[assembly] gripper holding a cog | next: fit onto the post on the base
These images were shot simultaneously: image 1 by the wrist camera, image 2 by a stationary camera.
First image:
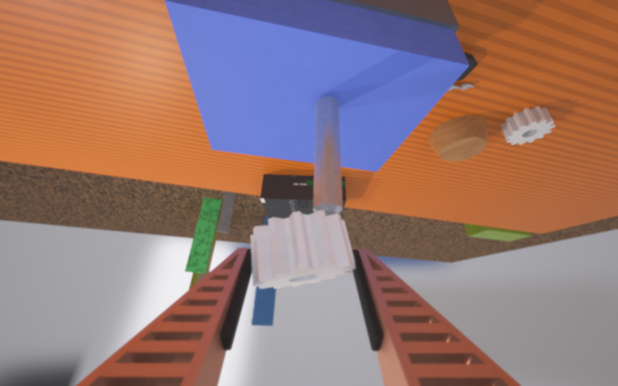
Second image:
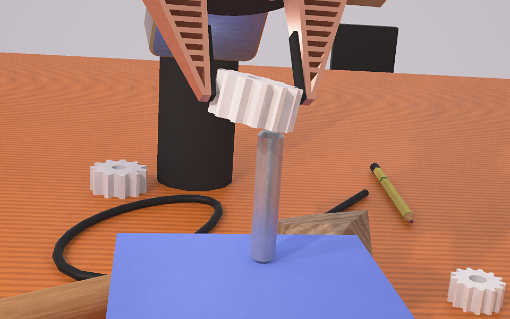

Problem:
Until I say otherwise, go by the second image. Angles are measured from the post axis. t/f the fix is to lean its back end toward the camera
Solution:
true
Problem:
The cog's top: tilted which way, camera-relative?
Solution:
Away from the camera.
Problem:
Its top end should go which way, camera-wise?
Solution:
Toward the camera.
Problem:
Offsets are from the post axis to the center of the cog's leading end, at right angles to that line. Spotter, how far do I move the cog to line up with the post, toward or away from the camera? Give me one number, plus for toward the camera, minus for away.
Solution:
-6.7 mm
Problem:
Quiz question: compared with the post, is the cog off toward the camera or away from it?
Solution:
Toward it
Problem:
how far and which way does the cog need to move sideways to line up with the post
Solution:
8.2 mm right
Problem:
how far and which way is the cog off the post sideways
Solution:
8.2 mm left
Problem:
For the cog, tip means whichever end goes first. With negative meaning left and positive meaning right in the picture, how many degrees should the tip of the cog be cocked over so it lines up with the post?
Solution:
10°
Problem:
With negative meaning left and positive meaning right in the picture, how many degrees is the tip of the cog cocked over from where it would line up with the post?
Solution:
-10°
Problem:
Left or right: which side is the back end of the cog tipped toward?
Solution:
Right
